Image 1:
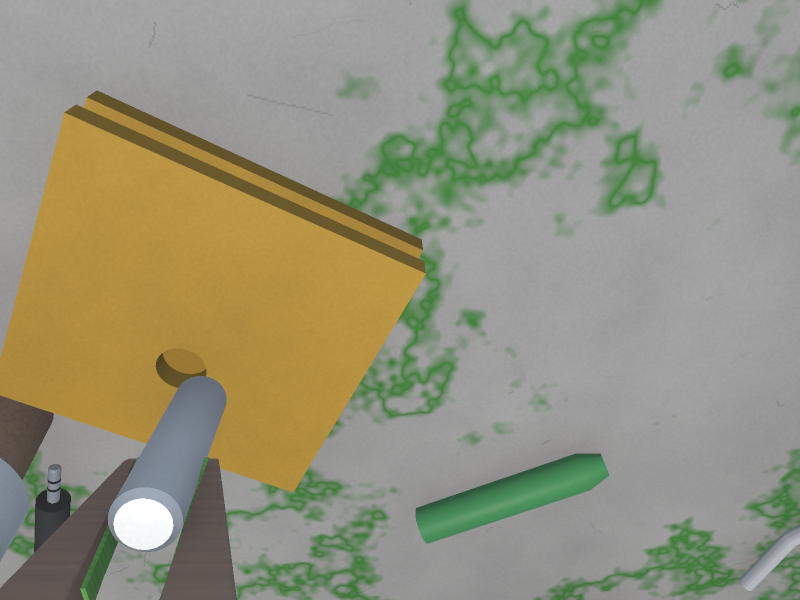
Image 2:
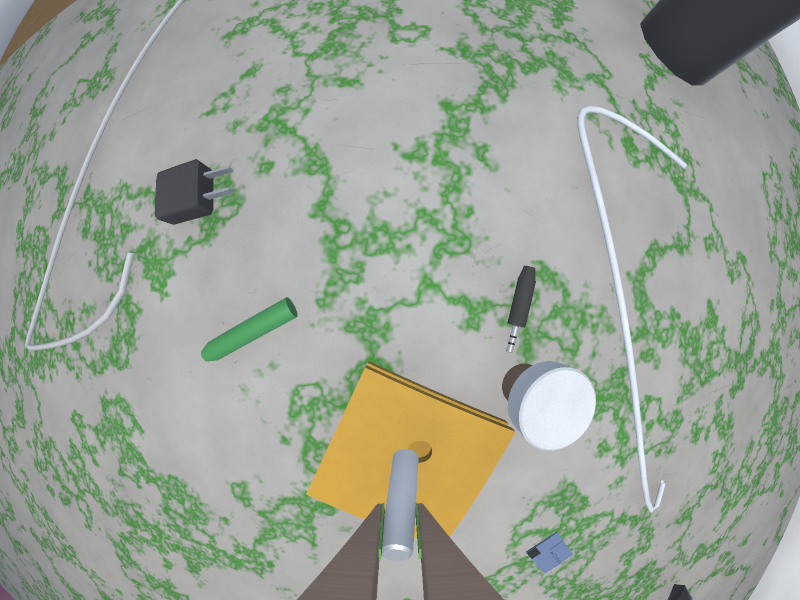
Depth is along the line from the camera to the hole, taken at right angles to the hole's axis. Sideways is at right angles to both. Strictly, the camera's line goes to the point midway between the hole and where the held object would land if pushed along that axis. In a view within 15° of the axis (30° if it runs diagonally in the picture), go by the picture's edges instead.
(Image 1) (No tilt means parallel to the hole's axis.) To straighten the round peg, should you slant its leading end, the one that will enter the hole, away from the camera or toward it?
toward

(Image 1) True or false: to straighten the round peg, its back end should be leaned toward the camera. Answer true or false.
false

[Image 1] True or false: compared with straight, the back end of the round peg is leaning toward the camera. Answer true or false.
true

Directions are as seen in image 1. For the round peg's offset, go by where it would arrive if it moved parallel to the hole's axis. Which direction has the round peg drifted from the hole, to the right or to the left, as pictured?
It has drifted to the right.
